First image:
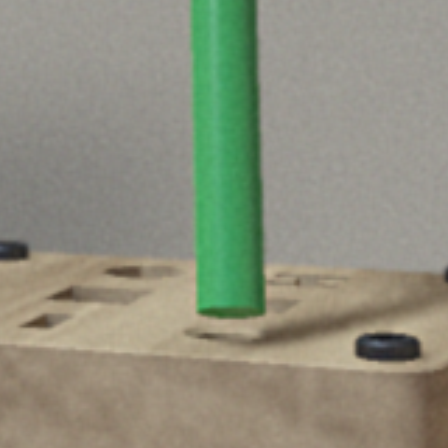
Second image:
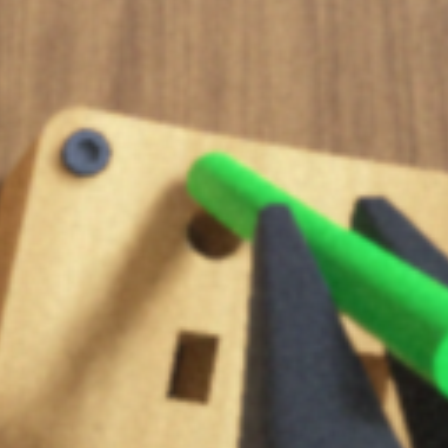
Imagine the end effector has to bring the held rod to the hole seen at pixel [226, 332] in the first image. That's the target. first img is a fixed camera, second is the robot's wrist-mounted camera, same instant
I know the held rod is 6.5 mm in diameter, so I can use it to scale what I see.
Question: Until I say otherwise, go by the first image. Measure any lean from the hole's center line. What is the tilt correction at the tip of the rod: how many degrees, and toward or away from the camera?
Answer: 22° away from the camera
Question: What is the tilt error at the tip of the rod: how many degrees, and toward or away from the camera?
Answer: 22° toward the camera
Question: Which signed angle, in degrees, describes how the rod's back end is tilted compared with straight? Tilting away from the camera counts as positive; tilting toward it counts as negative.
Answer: +22°
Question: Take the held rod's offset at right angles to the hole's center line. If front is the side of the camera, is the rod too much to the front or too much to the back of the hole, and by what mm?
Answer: Too much to the front, 5.9 mm.
